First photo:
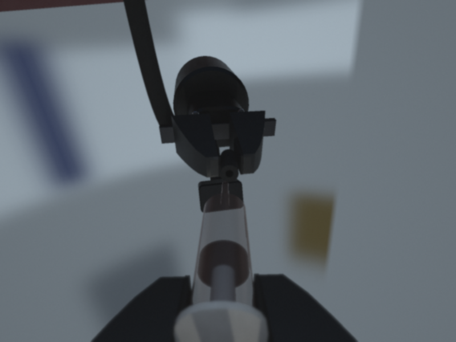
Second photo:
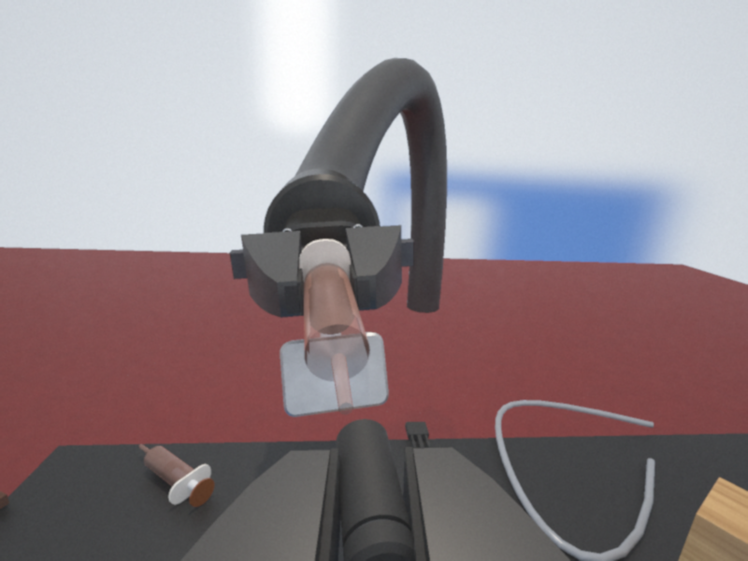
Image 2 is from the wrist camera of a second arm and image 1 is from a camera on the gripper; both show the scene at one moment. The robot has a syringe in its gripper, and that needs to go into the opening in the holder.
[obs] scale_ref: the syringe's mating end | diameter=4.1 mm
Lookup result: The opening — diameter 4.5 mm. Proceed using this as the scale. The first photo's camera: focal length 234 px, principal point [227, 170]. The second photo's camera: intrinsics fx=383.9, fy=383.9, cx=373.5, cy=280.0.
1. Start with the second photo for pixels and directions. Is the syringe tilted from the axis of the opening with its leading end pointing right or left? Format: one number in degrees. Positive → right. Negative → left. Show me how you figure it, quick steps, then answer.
Leading end at [346, 408]
50 mm back along its center line: [331, 311]
If it were straight, that would be at [335, 316]
The difference has a component of 3.7 px left
At about 2.94 px/mm, that's 3.7 / 2.94 = 1.3 mm
Its back end leans asin(1.3 / 50) = 1° that way, so its leading end points right
Answer: 1

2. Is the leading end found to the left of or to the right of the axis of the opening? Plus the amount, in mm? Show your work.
Leading end at [346, 408], opening at [362, 440]
Gap along the axis ≈ 9.5 mm
Pushed straight in, it lands at [349, 439]
Its miss has a component of 12.3 px left
Scale that way ≈ 5.06 px/mm
Offset = 12.3 / 5.06 = 2.4 mm
Answer: Left, 2.4 mm

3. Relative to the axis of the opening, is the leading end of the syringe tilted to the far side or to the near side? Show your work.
Leading end at [346, 408]
50 mm back along its center line: [331, 311]
If it were straight, that would be at [335, 316]
The difference has a component of 5.2 px to the near side
At about 2.68 px/mm, that's 5.2 / 2.68 = 1.9 mm
Its back end leans asin(1.9 / 50) = 2° that way, so its leading end points to the far side
Answer: Far side

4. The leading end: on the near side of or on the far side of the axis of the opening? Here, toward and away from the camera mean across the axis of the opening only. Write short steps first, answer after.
The second photo: leading end at [346, 408], opening at [362, 440]
The first photo: leading end at [225, 183], opening at [229, 173]
Let g be the gap along the axis, d the offset away from the second photo's camera, and s the offset to the right in the second photo
s ≈ -2.4 mm
In the second photo it looks 7.1 mm out along the axis: 0.67 g - 0.74 d - 0.02 s = 7.1
In the first photo it looks 4.9 mm out along the axis: 0.45 g - 0.89 d + 0.11 s = 4.9
Solving: g = 9.3 mm, d = -1.1 mm
Answer: Near side

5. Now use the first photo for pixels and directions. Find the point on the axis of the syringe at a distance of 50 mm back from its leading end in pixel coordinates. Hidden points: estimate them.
[223, 260]

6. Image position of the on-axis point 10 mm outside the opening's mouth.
[230, 182]

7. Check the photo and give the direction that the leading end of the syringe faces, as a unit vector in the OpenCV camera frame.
[0.00, -0.47, 0.88]

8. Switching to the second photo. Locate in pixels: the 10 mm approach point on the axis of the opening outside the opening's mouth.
[357, 409]

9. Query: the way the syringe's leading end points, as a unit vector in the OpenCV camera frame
[0.17, 0.35, -0.92]

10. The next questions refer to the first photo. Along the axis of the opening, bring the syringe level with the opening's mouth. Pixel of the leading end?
[225, 175]

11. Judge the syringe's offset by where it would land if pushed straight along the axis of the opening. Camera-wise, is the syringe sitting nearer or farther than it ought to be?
farther

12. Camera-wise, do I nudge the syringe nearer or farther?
nearer
